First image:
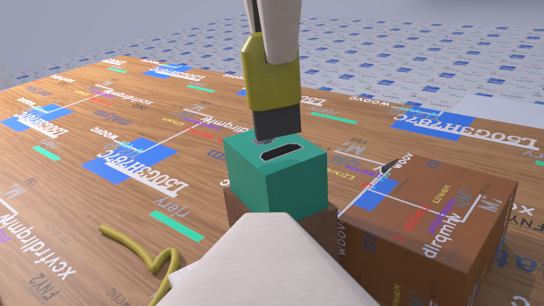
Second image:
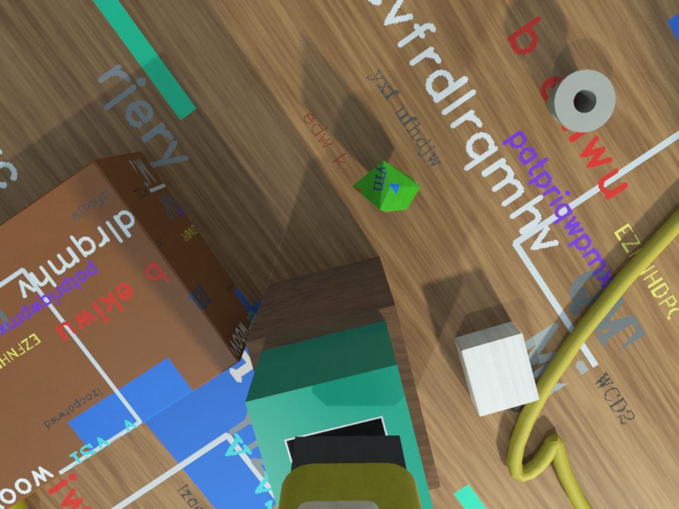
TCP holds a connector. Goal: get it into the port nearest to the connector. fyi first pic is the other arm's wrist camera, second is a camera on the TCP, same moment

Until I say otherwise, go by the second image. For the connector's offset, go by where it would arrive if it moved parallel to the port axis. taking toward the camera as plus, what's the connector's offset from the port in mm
+5 mm
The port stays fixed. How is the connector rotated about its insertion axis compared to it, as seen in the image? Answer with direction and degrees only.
clockwise 14.0 degrees
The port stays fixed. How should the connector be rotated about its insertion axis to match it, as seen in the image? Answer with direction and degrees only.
counterclockwise 14.0 degrees
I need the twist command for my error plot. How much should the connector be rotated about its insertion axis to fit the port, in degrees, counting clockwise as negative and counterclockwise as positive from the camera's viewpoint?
14.0°
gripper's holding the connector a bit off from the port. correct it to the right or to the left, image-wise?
to the left
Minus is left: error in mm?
2 mm
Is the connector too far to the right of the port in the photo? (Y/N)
Y
